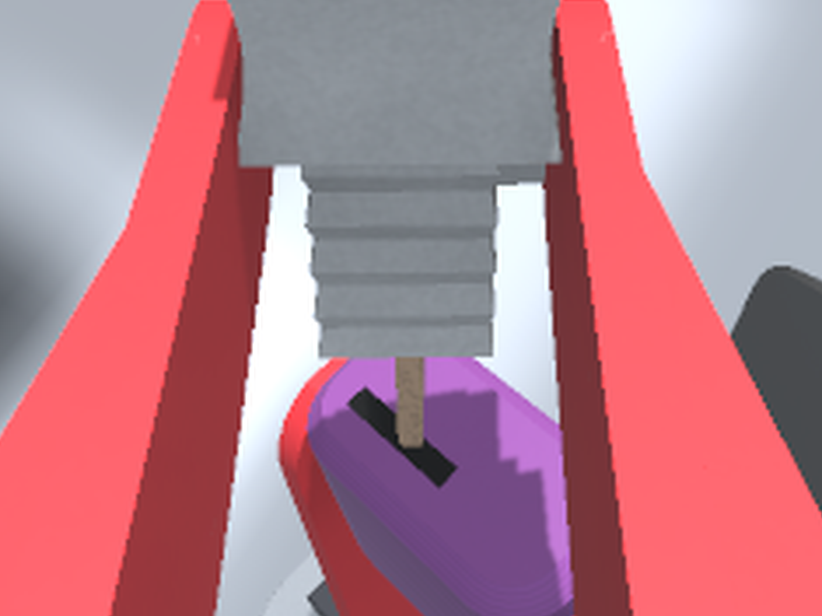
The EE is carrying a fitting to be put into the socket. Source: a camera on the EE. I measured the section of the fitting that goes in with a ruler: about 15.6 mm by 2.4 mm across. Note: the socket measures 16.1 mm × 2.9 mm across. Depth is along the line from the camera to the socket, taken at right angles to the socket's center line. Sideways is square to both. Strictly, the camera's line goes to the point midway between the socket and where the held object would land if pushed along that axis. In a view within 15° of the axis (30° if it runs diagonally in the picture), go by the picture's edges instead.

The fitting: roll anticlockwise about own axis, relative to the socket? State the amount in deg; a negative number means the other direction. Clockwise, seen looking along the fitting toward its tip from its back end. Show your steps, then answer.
Across its tip, its midline runs from [404, 393] to [421, 393]
Matched to the socket, that would run from [406, 399] to [419, 388]
So it's rolled about 43° clockwise
Final answer: -43

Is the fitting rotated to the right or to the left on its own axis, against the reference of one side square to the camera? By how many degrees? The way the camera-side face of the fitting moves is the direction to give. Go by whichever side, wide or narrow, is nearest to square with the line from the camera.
3° left

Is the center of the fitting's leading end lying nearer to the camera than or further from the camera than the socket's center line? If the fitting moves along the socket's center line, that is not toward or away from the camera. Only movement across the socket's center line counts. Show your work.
Tip at [413, 393], socket at [400, 435]
Gap along the axis ≈ 13.9 mm
Pushed straight in, it lands at [442, 468]
Its miss has a component of 49.1 px nearer to the camera
Scale that way ≈ 8.08 px/mm
Offset = 49.1 / 8.08 = 6.1 mm
Final answer: nearer

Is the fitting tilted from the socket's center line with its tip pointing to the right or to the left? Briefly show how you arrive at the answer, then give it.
Tip at [413, 393]
30 mm back along its center line: [408, 188]
If it were straight, that would be at [334, 194]
The difference has a component of 69.7 px to the right
At about 11.65 px/mm, that's 69.7 / 11.65 = 6.0 mm
Its back end leans asin(6.0 / 30) = 12° that way, so its tip points to the left
Final answer: left

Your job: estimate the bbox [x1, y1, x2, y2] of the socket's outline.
[345, 385, 458, 488]
